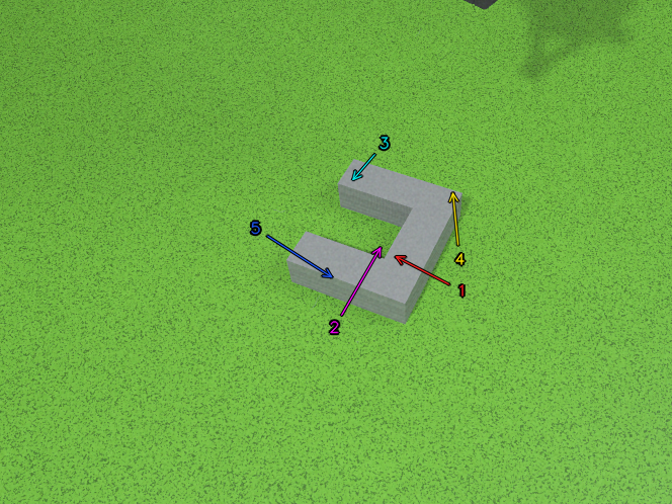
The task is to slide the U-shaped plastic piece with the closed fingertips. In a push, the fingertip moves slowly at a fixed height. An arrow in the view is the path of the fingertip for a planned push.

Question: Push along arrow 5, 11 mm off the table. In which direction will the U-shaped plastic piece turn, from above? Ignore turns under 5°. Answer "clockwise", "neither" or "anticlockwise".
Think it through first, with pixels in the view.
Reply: The push goes from (267, 235) to (331, 276).
In the view, it goes mostly right.
The center of mass is at (386, 239).
The push's line passes below the center of mass.
Pushing right, below the center of mass, turns it counterclockwise.
Answer: anticlockwise
